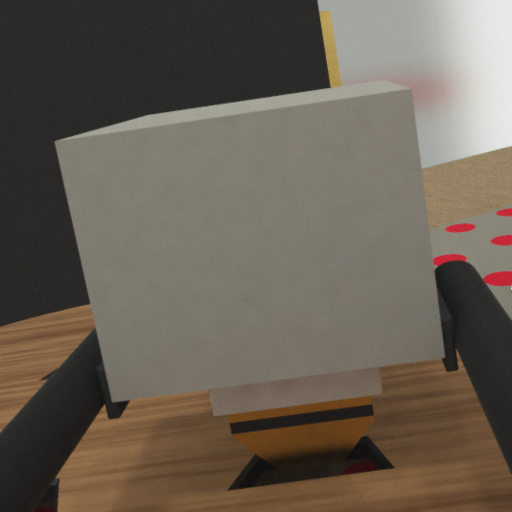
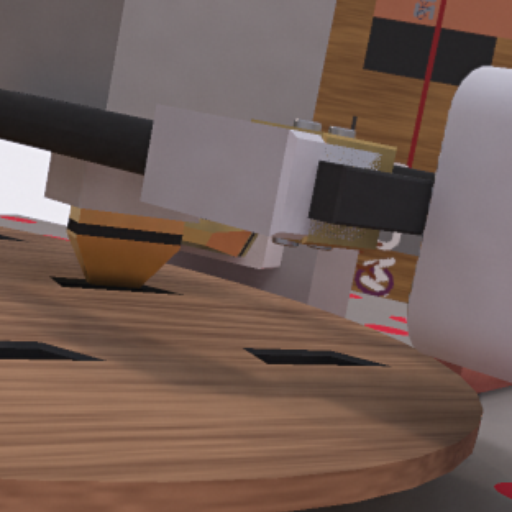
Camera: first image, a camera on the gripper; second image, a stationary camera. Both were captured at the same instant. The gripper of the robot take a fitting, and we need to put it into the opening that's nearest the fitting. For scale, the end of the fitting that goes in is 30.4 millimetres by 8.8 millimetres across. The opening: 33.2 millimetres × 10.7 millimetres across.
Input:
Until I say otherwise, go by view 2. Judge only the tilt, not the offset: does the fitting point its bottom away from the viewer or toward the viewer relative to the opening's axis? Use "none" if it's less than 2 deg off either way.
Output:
none

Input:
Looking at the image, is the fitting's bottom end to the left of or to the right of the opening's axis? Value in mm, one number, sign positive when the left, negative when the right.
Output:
-0.1
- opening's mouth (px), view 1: (311, 460)
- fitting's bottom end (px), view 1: (311, 460)
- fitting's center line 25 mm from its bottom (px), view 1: (293, 355)
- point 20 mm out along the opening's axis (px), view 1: (297, 377)
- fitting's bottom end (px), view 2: (110, 284)
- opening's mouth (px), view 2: (109, 285)
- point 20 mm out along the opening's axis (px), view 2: (124, 200)
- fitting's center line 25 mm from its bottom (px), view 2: (129, 178)
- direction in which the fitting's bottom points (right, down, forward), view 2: [-0.19, 0.96, 0.19]
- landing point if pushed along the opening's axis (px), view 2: (110, 285)
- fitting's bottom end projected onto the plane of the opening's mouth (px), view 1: (311, 461)
